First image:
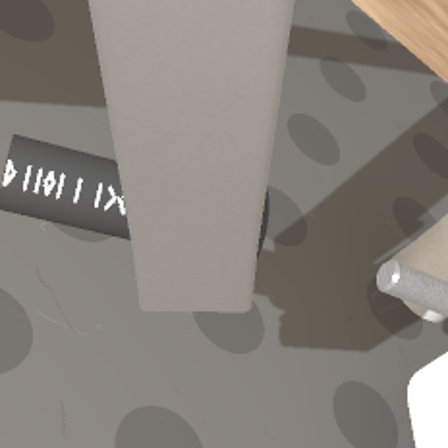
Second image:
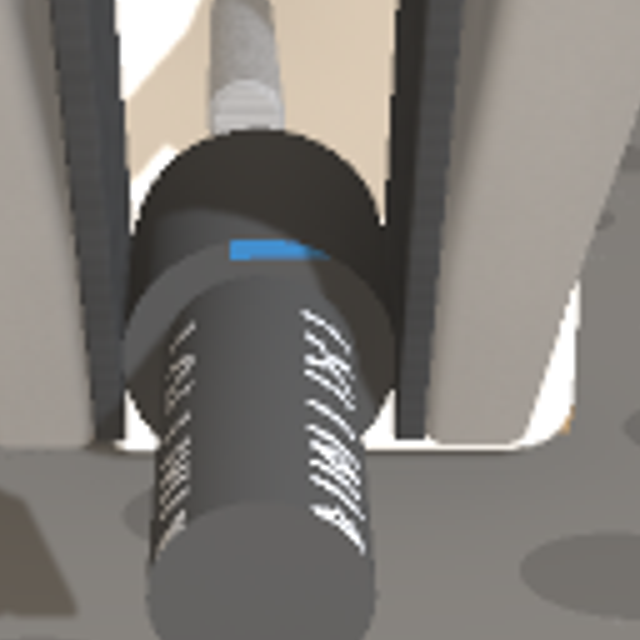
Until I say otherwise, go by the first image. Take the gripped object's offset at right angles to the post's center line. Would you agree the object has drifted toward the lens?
No
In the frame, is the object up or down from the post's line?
It's down from the line in the frame.
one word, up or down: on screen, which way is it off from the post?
down
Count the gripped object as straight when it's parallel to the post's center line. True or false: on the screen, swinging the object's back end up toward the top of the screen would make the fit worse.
False
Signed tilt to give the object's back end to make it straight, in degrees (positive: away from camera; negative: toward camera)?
-8°
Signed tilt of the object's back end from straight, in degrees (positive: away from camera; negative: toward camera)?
+8°
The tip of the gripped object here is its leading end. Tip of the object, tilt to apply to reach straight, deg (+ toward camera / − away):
-8°
